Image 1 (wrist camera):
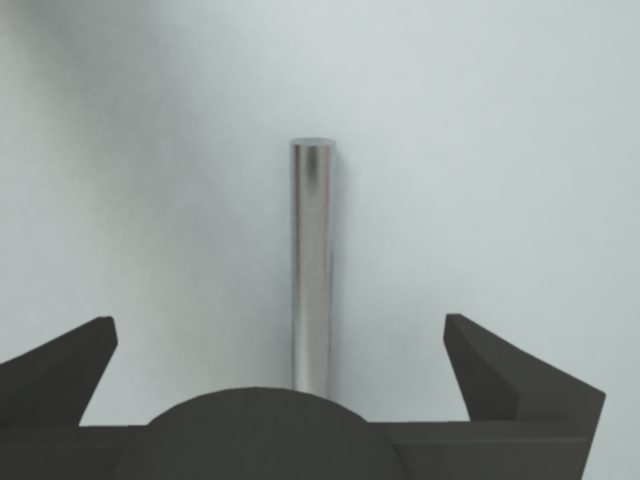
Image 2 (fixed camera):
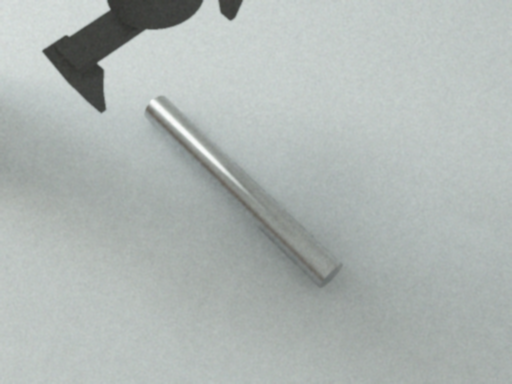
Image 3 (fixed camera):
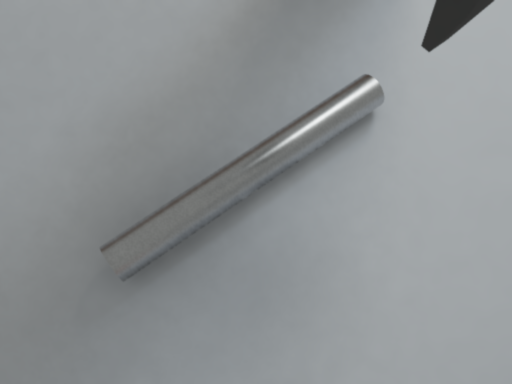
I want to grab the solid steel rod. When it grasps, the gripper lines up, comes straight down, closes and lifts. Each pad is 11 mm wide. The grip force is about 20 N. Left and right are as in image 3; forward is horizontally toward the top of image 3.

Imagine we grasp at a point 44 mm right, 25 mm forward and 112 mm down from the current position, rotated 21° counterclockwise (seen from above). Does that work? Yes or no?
No
